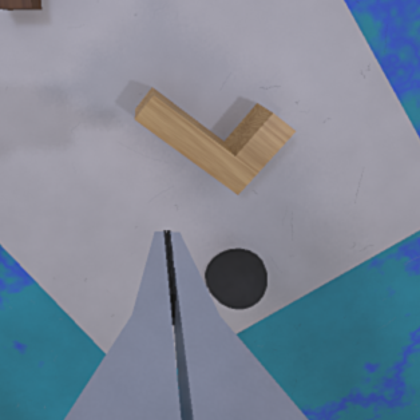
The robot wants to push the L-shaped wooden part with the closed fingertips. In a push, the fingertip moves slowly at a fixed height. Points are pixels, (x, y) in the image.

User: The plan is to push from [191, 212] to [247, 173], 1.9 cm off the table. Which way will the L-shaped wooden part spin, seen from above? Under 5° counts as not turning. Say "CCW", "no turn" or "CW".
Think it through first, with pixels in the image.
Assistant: In the image, it goes mostly right.
The center of mass is at [212, 138].
The push's line passes below the center of mass.
Pushing right, below the center of mass, turns it counterclockwise.
Answer: CCW
